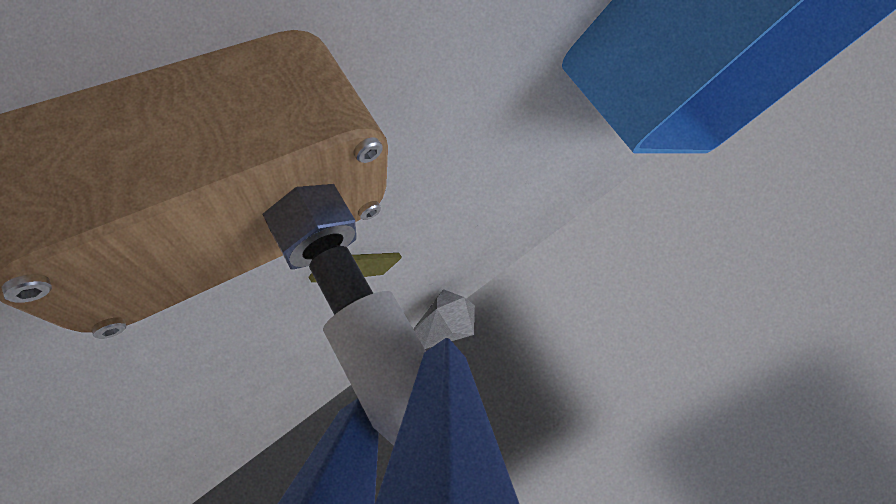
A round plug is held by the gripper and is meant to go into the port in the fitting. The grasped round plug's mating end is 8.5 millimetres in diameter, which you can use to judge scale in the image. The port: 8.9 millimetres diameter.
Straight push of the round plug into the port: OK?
Yes. It's lined up and straight, so push it straight in.
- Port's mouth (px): (323, 246)
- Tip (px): (326, 253)
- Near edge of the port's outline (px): (318, 238)
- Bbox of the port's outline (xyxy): [302, 233, 343, 259]
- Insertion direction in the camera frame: [-0.52, -0.81, 0.27]
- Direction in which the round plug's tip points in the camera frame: [-0.52, -0.81, 0.28]
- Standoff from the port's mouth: 2 mm
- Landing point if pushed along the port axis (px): (322, 246)
